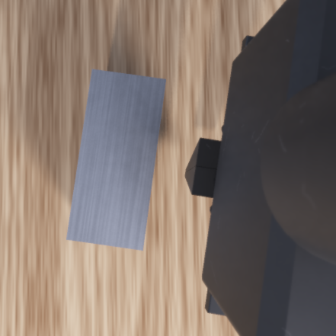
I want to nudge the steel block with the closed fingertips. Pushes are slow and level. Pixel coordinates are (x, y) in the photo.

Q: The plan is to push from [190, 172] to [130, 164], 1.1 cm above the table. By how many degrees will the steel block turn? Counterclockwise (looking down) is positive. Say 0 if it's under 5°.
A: 0
